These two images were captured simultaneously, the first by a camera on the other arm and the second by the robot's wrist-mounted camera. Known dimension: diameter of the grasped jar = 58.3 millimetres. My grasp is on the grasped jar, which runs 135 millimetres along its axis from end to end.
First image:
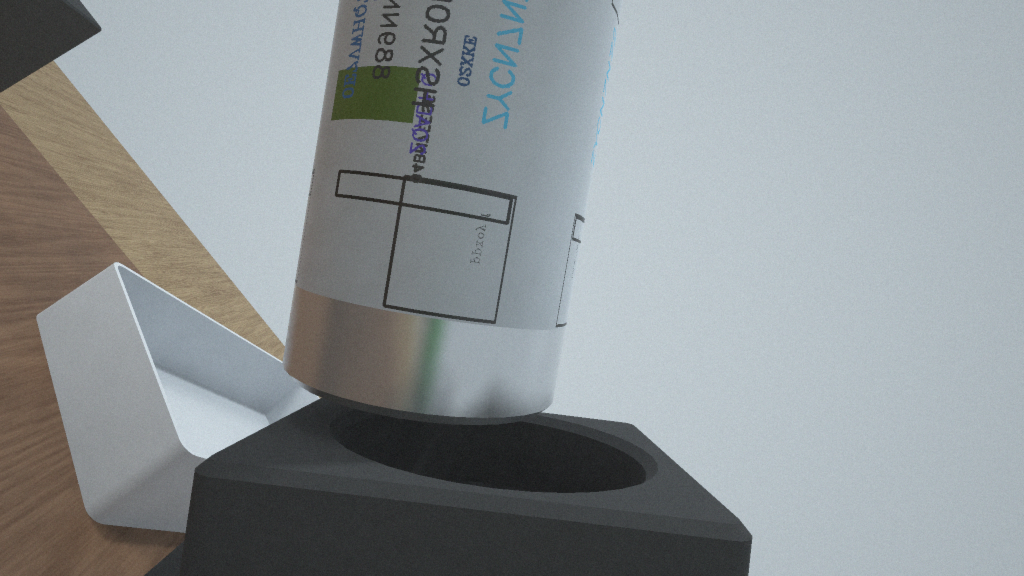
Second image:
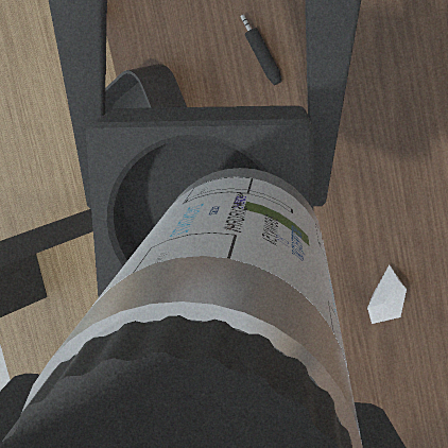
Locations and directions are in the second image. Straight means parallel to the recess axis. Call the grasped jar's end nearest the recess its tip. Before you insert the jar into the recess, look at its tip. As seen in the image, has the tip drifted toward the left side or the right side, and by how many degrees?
The right side, 3 degrees

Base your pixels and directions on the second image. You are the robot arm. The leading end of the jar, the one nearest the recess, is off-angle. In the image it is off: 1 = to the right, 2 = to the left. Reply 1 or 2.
1

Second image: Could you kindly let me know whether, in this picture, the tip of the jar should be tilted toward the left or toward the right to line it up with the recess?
The tip should be tilted toward the left.

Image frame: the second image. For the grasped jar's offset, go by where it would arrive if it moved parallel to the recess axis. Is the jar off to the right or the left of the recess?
It's off to the right.

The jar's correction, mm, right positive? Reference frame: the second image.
-18.4 mm

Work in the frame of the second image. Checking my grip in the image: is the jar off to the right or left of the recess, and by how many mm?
Right, 18.4 mm

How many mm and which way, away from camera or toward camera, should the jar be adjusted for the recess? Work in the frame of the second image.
2.9 mm toward the camera.

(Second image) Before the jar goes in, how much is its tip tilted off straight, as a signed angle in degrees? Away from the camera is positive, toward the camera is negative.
+4°
